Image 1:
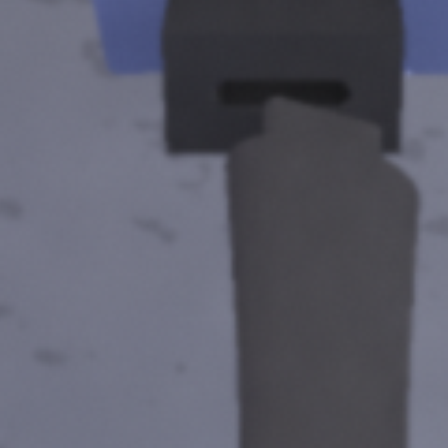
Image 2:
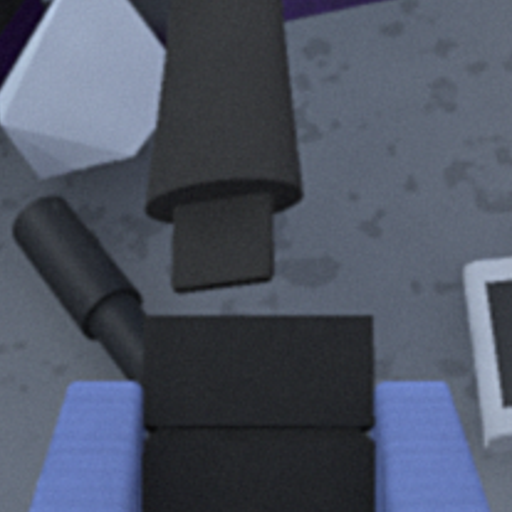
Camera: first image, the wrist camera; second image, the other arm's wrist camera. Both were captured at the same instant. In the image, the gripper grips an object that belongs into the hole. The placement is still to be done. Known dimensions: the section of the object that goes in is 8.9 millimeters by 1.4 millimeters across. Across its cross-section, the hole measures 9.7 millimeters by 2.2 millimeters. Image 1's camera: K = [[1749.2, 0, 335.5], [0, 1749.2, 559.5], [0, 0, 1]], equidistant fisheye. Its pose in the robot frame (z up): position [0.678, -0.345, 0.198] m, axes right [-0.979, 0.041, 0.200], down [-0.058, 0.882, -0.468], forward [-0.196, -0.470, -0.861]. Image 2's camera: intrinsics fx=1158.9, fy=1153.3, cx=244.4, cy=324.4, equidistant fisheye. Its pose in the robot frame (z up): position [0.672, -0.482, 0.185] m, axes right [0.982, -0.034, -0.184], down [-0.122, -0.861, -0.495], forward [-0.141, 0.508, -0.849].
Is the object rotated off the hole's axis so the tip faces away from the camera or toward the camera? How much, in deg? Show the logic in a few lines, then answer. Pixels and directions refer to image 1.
Tip at [322, 117]
30 mm back along its center line: [324, 423]
If it were straight, that would be at [326, 357]
The difference has a component of 70.5 px away from the camera
At about 13.64 px/mm, that's 70.5 / 13.64 = 5.2 mm
Its back end leans asin(5.2 / 30) = 10° that way, so its tip points toward the camera
Answer: Toward, 10°
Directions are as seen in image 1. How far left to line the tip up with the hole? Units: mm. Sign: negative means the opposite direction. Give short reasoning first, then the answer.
Tip at [322, 117], hole at [282, 94]
Gap along the axis ≈ 3.5 mm
Pushed straight in, it lands at [322, 95]
Its miss has a component of 39.8 px right
Scale that way ≈ 13.6 px/mm
Offset = 39.8 / 13.6 = 2.9 mm
Answer: 2.9
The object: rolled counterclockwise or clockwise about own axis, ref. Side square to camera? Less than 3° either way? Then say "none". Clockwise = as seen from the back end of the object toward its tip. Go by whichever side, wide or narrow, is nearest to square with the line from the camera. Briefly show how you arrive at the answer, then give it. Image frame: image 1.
Across its tip, its midline runs from [268, 101] to [376, 132]
Square to the camera, that would run from [265, 117] to [380, 116]
So it's rolled about 20° clockwise
Answer: Clockwise
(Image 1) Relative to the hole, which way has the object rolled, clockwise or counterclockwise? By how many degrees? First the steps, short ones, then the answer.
Across its tip, its midline runs from [268, 101] to [376, 132]
Matched to the hole, that would run from [265, 116] to [380, 117]
So it's rolled about 19° clockwise
Answer: Clockwise, 19°
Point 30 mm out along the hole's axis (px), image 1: [276, 322]
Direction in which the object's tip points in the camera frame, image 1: [-0.01, -0.79, 0.62]
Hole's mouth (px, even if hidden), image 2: [257, 327]
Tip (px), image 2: [221, 285]
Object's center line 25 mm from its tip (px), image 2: [224, 33]
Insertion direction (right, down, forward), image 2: [0.00, 0.98, -0.19]
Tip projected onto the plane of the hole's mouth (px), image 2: [221, 327]
